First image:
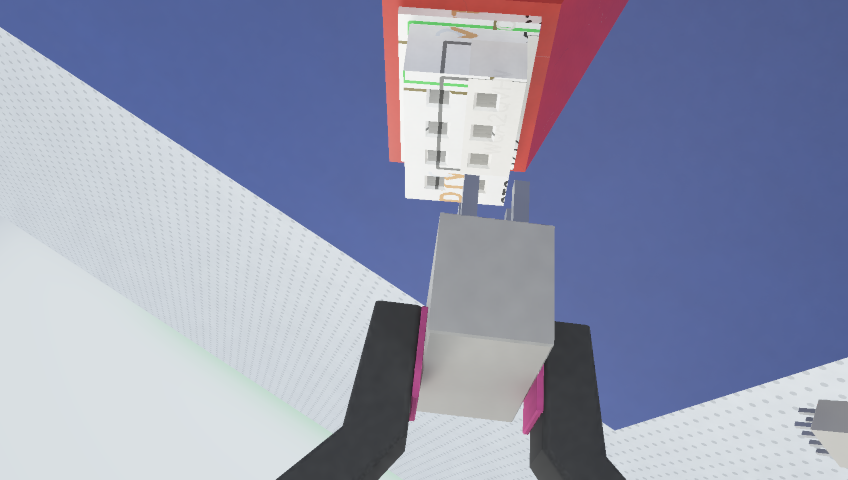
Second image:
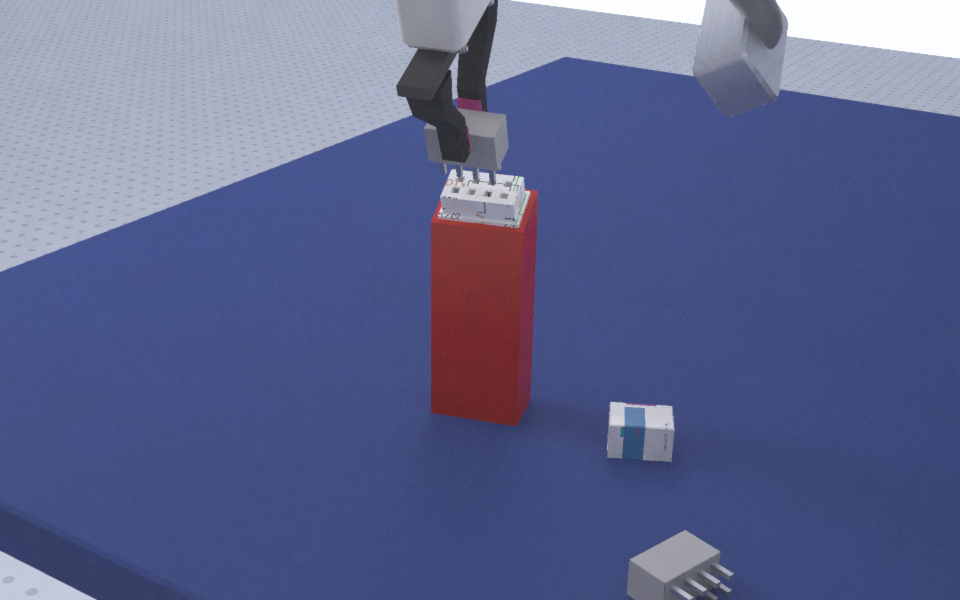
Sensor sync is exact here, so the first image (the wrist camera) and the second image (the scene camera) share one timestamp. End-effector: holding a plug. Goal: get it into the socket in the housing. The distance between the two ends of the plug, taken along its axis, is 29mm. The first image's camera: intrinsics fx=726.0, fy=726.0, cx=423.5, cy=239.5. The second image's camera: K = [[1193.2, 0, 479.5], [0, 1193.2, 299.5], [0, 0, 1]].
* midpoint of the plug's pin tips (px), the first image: [485, 223]
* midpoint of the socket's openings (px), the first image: [458, 145]
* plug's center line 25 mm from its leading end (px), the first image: [477, 356]
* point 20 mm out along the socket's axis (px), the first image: [451, 238]
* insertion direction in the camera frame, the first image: [0.09, -0.85, 0.52]
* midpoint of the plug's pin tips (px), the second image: [471, 171]
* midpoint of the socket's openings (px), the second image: [482, 186]
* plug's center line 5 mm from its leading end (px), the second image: [469, 162]
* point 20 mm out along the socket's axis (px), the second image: [477, 154]
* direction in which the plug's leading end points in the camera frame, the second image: [0.09, 0.68, 0.73]
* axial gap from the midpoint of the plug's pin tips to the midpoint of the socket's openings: 14.8 mm
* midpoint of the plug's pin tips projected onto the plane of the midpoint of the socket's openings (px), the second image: [474, 194]
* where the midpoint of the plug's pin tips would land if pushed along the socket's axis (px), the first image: [489, 156]

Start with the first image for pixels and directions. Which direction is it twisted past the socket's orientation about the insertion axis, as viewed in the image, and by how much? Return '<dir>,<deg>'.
clockwise,3

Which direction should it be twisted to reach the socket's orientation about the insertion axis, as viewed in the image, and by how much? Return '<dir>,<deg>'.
counterclockwise,3

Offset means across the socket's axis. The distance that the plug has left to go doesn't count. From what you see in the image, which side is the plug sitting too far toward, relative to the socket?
The right

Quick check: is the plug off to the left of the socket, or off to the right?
It's off to the right.

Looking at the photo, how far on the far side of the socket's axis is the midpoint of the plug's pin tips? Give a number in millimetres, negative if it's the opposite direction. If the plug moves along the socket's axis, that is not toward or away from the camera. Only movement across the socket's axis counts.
2.5

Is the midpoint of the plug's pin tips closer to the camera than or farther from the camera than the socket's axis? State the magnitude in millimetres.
farther, 2.5 mm

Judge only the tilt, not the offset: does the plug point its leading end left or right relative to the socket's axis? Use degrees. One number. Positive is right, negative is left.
1

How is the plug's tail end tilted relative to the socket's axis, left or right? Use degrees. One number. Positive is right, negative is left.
-1

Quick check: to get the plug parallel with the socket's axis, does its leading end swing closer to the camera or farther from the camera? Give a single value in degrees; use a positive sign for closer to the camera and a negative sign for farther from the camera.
0

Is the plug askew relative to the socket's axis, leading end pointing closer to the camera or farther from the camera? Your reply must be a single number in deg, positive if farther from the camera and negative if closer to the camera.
0
